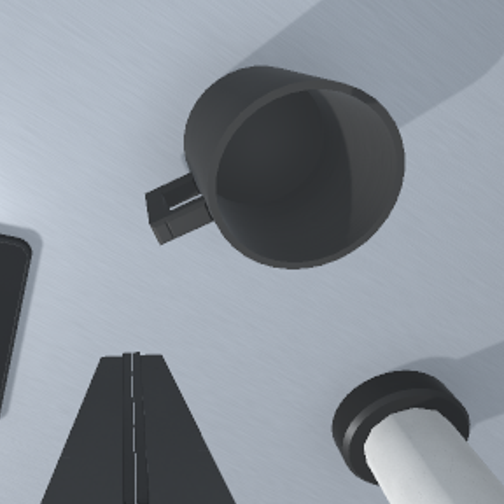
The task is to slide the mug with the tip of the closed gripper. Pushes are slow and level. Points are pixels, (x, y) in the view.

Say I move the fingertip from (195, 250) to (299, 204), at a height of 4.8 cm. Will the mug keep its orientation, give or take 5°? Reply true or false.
false

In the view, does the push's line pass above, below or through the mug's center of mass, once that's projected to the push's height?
Below it

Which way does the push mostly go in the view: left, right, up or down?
right
